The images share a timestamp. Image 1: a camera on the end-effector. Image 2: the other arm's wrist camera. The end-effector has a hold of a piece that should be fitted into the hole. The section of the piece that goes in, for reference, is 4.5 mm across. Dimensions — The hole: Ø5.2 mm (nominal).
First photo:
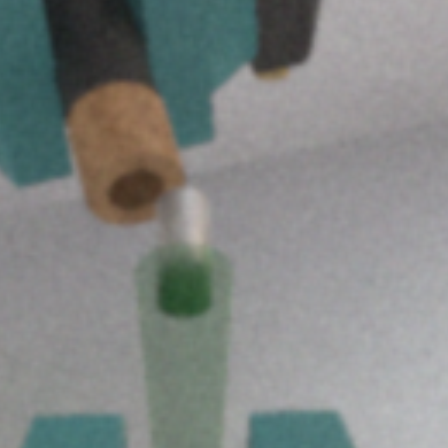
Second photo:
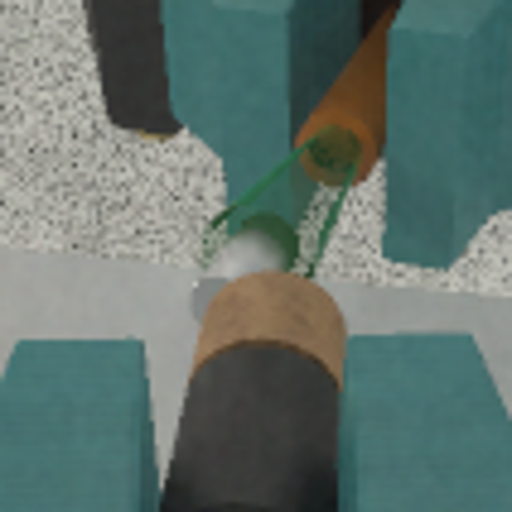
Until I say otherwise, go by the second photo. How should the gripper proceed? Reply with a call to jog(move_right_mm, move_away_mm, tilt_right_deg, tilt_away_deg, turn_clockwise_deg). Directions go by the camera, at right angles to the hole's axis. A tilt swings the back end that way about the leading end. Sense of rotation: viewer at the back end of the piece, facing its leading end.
jog(3.5, -0.2, -13, 1, 0)
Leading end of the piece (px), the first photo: (183, 204)
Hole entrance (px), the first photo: (136, 190)
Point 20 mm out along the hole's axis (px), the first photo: (193, 385)
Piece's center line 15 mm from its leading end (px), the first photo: (185, 355)
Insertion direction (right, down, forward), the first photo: [-0.25, -0.87, 0.43]
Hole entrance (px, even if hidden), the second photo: (274, 335)
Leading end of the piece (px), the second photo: (221, 307)
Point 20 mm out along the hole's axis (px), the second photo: (292, 200)
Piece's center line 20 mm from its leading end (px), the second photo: (308, 189)
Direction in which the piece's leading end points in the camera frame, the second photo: [-0.28, 0.49, -0.83]
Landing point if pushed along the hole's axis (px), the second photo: (217, 328)
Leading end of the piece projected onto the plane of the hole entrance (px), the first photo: (175, 181)
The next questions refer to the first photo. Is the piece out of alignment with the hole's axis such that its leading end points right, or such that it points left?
Right
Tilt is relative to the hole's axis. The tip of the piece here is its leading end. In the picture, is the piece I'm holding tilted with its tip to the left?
No
